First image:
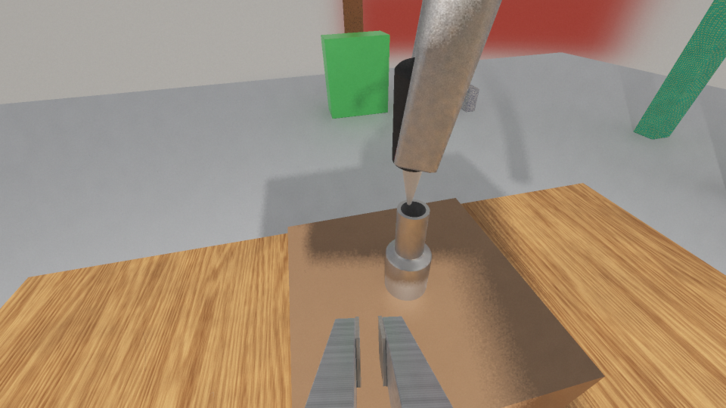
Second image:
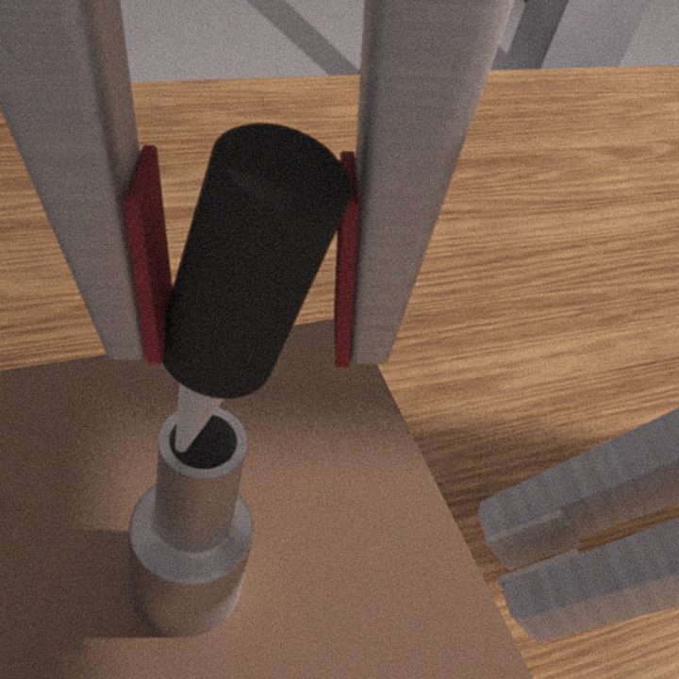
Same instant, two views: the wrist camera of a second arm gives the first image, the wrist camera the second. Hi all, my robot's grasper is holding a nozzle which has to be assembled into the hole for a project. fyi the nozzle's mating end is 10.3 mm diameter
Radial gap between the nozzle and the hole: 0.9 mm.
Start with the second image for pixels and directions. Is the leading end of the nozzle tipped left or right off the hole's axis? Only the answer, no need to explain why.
left
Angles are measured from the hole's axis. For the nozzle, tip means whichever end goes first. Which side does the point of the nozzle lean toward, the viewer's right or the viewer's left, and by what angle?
The viewer's left, 8°
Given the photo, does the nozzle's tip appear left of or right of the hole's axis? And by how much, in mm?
left, 3.7 mm
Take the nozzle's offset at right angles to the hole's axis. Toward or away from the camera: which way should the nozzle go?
Away from the camera
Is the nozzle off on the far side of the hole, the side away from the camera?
No
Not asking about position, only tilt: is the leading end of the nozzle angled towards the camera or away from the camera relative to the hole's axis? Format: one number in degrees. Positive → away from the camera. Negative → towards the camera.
0
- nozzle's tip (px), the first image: (409, 203)
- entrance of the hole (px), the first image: (413, 209)
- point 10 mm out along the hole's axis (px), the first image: (415, 192)
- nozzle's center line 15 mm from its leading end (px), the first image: (411, 180)
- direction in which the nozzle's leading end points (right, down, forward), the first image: [0.06, 0.68, 0.73]
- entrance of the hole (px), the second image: (203, 440)
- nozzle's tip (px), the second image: (181, 446)
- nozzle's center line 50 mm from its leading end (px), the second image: (254, 249)
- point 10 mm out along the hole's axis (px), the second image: (207, 407)
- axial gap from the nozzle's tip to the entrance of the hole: 0.3 mm
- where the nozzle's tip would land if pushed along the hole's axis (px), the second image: (181, 447)
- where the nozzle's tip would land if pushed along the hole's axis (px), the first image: (409, 204)
